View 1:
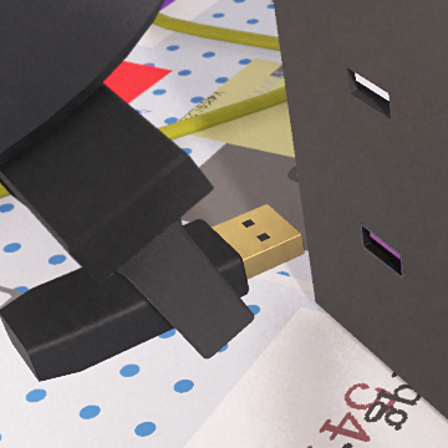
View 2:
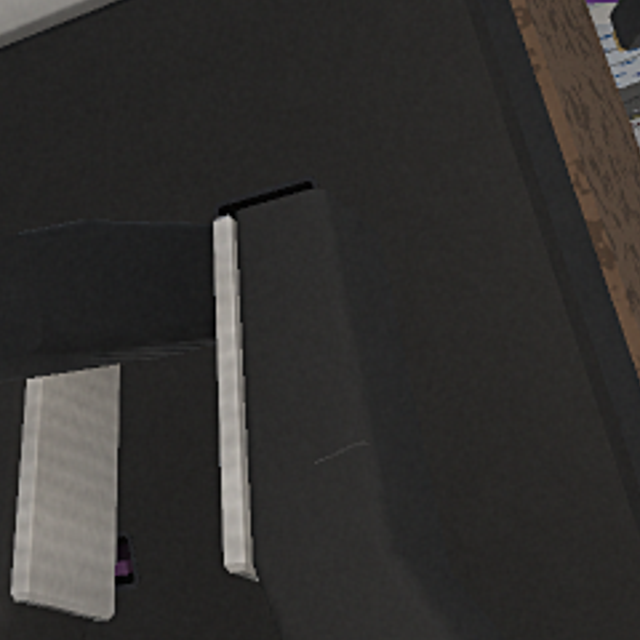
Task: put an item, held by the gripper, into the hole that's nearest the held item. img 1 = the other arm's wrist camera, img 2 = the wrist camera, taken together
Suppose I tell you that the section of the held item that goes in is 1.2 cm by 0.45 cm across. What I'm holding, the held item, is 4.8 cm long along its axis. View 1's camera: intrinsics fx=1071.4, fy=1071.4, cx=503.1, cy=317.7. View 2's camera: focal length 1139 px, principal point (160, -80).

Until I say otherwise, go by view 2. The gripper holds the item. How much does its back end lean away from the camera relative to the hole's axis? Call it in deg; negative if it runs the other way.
-0.8
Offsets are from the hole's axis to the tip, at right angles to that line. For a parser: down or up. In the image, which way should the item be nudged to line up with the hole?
up
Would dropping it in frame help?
No
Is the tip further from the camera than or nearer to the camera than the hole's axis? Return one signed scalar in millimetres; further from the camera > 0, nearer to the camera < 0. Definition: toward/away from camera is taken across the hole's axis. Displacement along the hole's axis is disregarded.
-7.6
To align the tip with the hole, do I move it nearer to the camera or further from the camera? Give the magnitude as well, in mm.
7.6 mm further
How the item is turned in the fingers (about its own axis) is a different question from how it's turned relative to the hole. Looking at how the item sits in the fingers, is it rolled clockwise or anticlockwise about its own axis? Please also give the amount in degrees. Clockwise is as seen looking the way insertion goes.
0.0°
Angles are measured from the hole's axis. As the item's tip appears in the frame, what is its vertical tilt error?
Tip tilted down
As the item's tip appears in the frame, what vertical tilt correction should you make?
Tip tilted up
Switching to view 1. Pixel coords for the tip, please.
(286, 228)
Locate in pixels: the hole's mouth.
(381, 250)
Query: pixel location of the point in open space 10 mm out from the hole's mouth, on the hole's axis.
(336, 271)
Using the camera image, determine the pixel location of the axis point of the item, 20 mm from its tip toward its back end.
(182, 273)
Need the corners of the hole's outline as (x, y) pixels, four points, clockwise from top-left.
(361, 225), (400, 255), (402, 276), (363, 246)
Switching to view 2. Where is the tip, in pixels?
(277, 287)
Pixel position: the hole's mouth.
(268, 215)
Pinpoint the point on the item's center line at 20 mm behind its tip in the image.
(175, 295)
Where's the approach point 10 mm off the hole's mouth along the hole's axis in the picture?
(227, 216)
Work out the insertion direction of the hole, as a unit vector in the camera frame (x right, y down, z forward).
[0.52, 0.21, 0.83]
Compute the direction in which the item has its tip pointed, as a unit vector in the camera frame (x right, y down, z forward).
[0.51, 0.24, 0.83]
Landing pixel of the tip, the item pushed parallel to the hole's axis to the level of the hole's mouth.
(338, 279)
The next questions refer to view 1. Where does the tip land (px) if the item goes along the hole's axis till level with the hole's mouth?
(358, 197)
